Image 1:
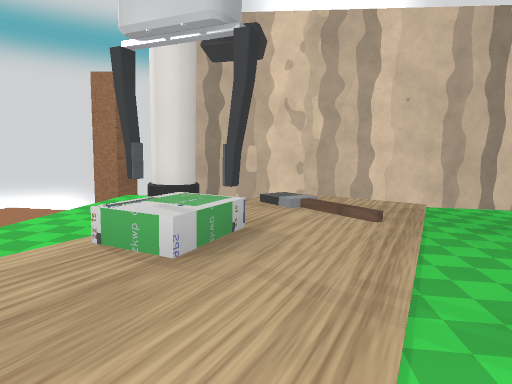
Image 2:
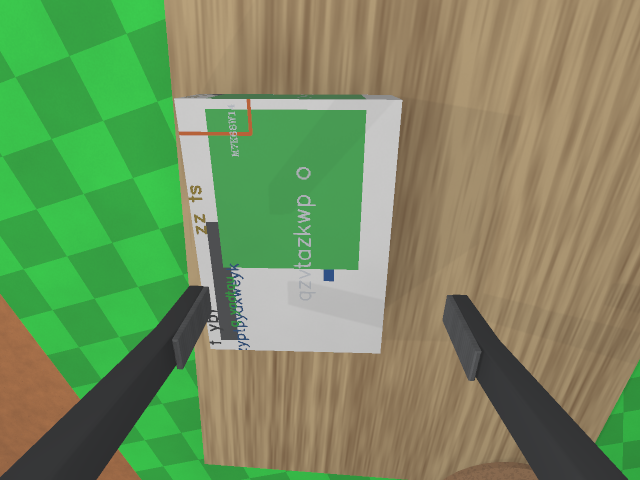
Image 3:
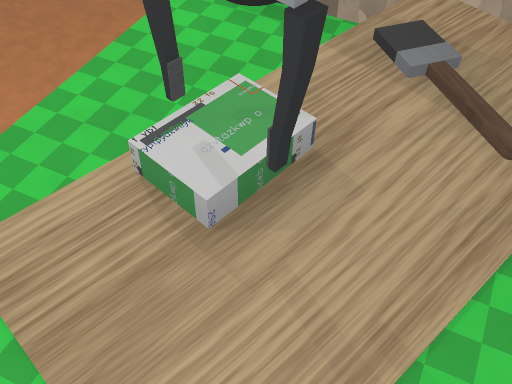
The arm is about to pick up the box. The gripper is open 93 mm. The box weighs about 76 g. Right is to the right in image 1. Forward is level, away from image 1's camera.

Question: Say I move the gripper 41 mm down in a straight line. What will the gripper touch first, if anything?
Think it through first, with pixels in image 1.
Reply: Path of the gripper's tip: (179, 181) to (179, 228)
Height above the table: 51 mm to 11 mm
After 22 mm, a finger hits the box at (133, 202).
Answer: The box
